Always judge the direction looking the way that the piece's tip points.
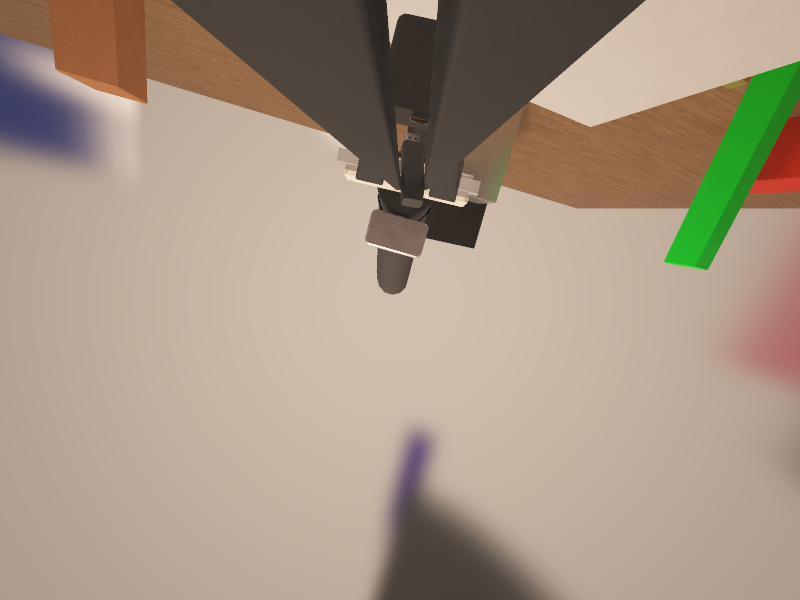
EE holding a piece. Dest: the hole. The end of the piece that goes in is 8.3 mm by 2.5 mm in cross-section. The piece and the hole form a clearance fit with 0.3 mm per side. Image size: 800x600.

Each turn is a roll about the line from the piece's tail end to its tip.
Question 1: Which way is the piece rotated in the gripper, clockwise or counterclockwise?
Clockwise
